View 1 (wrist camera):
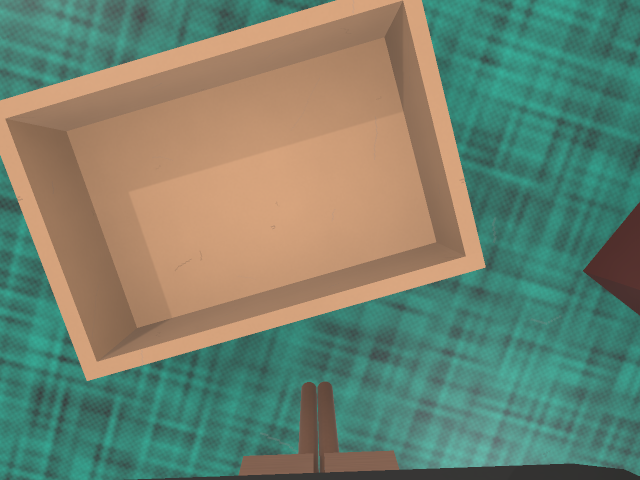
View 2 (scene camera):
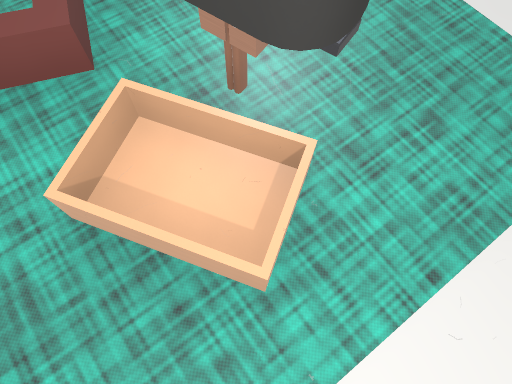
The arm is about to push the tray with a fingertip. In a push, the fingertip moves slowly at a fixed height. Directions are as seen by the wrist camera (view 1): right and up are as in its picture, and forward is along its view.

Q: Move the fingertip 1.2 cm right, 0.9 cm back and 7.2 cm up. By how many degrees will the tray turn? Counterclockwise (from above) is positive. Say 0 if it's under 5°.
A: 38

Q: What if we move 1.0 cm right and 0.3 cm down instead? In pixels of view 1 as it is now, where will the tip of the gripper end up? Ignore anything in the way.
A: [351, 407]
